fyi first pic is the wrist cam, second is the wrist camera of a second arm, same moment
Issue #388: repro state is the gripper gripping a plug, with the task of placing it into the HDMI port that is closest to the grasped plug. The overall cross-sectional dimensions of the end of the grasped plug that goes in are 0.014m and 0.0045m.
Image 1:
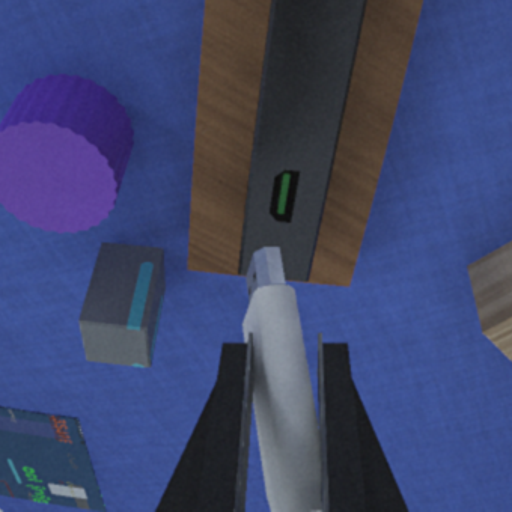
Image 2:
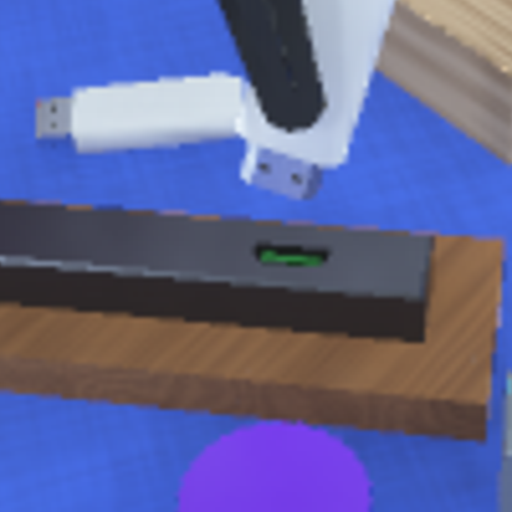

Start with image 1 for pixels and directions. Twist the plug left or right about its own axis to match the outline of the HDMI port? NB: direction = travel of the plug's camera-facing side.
left
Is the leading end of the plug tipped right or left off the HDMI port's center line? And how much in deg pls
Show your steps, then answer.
Leading end at (260, 264)
30 mm back along its center line: (283, 413)
If it were straight, that would be at (253, 392)
The difference has a component of 31.5 px right
At about 5.96 px/mm, that's 31.5 / 5.96 = 5.3 mm
Its tail end leans asin(5.3 / 30) = 10° that way, so its leading end points left
Final answer: 10° left
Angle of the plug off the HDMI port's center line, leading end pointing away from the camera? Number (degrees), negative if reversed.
-17
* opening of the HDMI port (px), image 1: (283, 196)
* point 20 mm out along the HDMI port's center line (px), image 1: (281, 262)
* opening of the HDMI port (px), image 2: (290, 255)
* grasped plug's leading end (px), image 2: (278, 186)
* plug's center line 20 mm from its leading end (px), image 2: (305, 92)
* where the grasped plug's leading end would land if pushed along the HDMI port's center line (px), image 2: (285, 270)
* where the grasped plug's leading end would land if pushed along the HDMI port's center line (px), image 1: (265, 193)
